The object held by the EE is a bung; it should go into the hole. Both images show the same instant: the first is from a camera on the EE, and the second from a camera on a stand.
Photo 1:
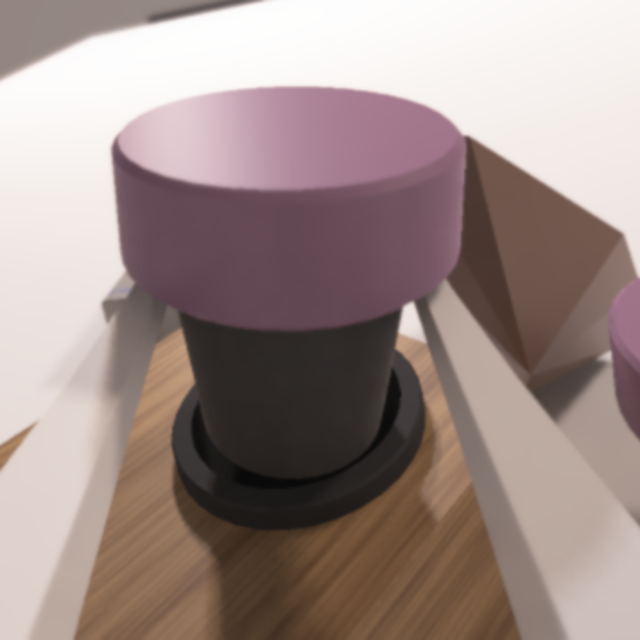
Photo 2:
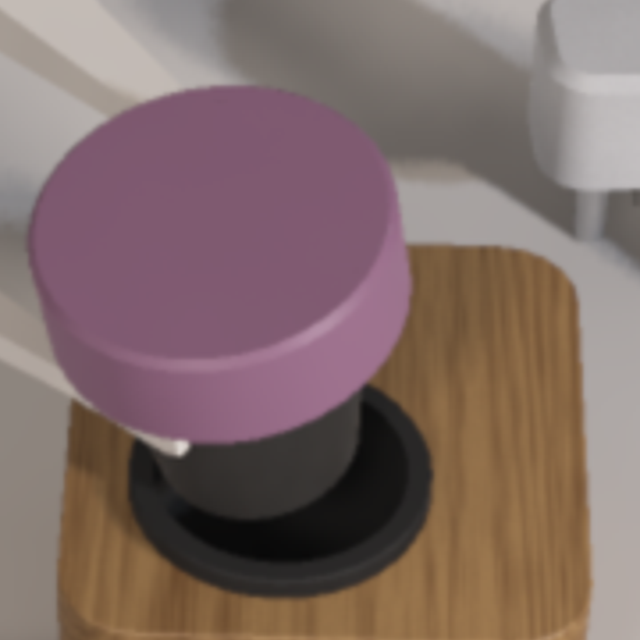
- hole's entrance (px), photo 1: [294, 400]
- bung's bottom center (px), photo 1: [291, 406]
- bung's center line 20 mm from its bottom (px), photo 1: [289, 283]
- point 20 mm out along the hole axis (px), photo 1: [267, 284]
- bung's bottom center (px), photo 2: [257, 436]
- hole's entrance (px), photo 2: [281, 467]
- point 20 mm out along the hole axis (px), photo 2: [285, 355]
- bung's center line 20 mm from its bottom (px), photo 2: [236, 338]
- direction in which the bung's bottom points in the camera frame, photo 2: [0.08, 0.63, 0.77]
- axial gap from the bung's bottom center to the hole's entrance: 2.5 mm
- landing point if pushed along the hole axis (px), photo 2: [257, 450]
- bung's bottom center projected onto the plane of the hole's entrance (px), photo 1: [295, 420]
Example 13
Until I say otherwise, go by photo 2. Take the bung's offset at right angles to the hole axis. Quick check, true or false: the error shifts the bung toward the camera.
False
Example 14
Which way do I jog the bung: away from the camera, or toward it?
toward
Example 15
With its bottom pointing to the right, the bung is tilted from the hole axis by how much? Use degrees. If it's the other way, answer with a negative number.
+8.4
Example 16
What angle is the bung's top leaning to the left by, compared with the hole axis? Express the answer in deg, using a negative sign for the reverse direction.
+8.4
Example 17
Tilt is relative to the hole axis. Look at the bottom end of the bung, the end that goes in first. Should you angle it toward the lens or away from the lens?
toward
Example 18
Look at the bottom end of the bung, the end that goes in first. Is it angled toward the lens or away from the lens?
away
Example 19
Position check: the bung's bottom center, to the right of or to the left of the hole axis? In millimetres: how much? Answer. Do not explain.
3.1 mm left
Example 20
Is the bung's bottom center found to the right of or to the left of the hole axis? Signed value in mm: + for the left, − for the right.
+3.1
